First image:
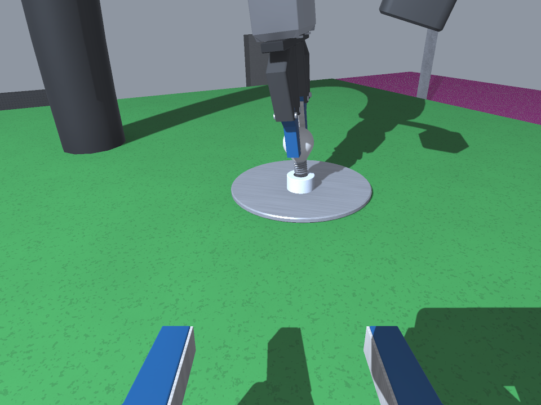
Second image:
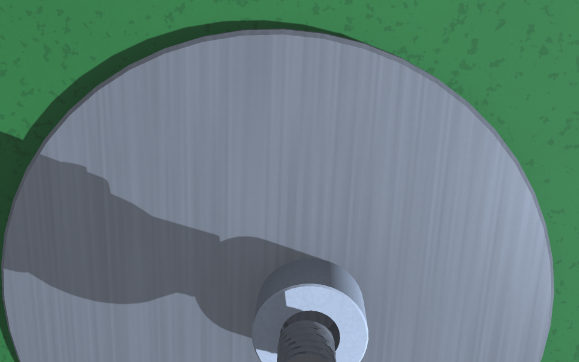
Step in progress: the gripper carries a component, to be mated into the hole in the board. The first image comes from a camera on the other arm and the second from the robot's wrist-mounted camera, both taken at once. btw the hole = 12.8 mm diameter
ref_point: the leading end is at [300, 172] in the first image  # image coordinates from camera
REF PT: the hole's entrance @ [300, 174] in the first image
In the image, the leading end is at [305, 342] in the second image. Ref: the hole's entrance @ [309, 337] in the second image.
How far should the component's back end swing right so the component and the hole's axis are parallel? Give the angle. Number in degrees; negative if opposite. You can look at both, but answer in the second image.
-2
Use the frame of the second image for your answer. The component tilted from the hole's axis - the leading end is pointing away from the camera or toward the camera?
Toward
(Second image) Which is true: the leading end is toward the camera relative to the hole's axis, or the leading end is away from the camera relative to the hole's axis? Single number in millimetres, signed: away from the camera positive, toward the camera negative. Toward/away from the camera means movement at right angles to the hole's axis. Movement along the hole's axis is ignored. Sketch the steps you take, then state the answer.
The second image: leading end at [305, 342], hole at [309, 337]
The first image: leading end at [300, 172], hole at [300, 174]
Let g be the gap along the axis, d the offset away from the second image's camera, and s the offset to the right in the second image
s ≈ -0.8 mm
In the second image it looks 1.0 mm out along the axis: 0.52 g + 0.85 d = 1.0
In the first image it looks 2.2 mm out along the axis: 0.92 g + 0.07 d - 0.38 s = 2.2
Solving: g = 2.1 mm, d = -0.1 mm
Final answer: -0.1
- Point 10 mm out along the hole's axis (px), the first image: [300, 164]
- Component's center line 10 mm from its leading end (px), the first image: [300, 161]
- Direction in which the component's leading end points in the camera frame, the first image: [0.12, 0.88, 0.46]
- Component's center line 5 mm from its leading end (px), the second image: [306, 357]
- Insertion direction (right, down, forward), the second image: [0.03, -0.30, 0.95]
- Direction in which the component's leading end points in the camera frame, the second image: [0.00, -0.38, 0.92]
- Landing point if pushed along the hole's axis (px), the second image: [306, 337]
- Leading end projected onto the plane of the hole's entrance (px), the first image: [300, 174]
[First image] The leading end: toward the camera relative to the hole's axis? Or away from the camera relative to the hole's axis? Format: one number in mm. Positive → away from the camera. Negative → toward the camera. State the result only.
0.8
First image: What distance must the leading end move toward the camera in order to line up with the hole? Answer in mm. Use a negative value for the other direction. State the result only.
0.8
